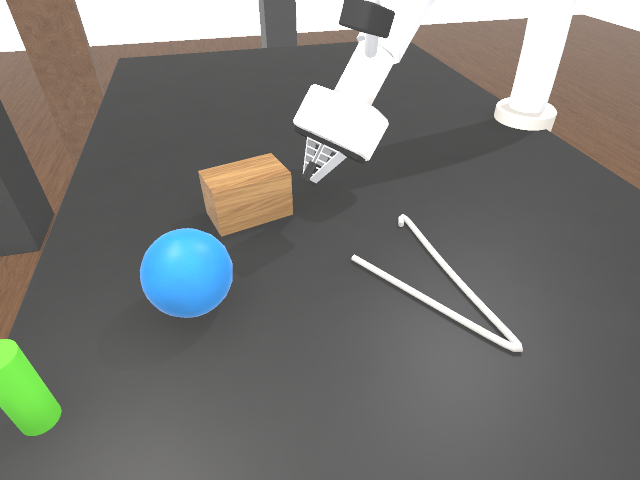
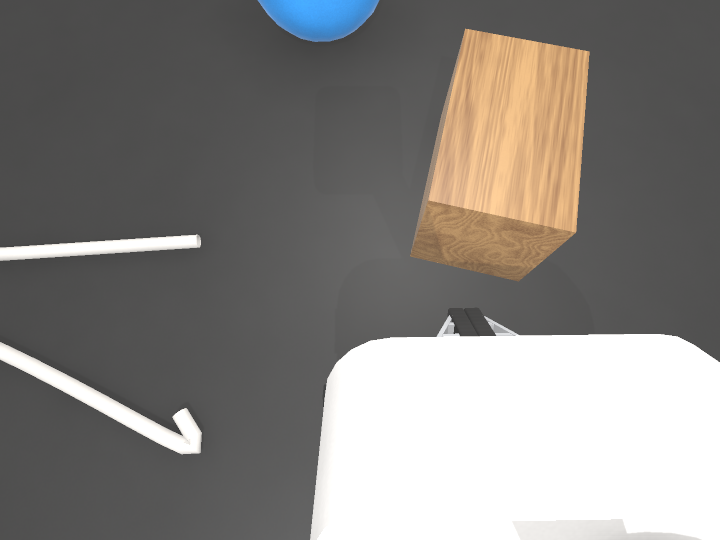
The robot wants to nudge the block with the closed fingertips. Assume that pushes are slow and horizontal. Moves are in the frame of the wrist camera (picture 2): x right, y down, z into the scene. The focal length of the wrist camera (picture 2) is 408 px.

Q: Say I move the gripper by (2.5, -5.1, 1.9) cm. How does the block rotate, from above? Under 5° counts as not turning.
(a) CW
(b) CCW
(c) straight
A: b

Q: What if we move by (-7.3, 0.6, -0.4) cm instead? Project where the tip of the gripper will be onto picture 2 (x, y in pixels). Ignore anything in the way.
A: (277, 343)

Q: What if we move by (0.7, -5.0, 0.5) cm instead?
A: (475, 201)

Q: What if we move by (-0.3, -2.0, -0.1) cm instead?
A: (454, 275)

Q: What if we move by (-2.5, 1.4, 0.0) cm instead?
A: (400, 359)

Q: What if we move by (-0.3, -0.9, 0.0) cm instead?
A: (453, 303)
